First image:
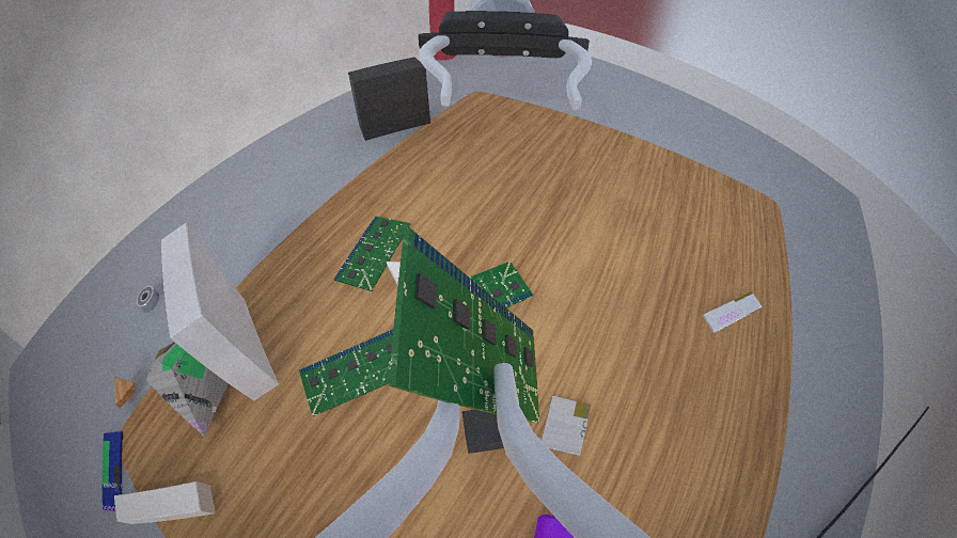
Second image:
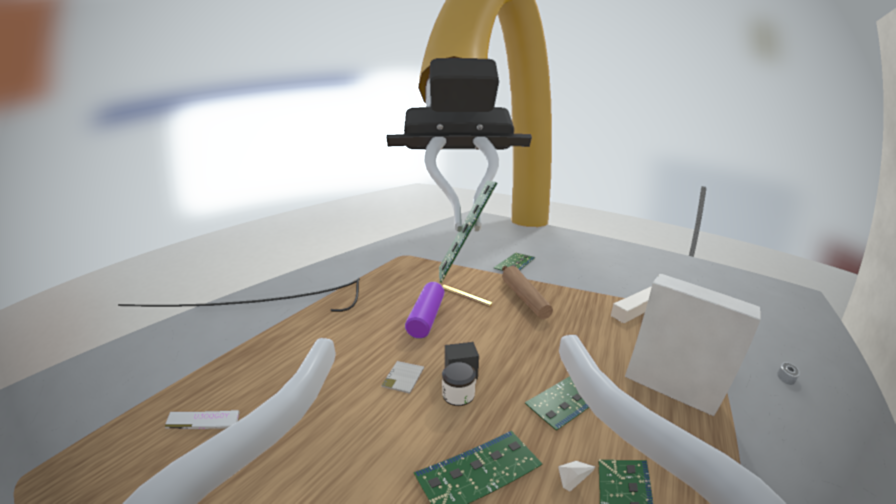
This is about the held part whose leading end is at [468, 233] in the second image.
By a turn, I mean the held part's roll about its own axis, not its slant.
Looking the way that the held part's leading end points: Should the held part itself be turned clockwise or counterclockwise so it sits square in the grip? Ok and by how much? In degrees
Clockwise, 29°
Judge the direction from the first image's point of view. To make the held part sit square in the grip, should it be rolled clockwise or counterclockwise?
Clockwise
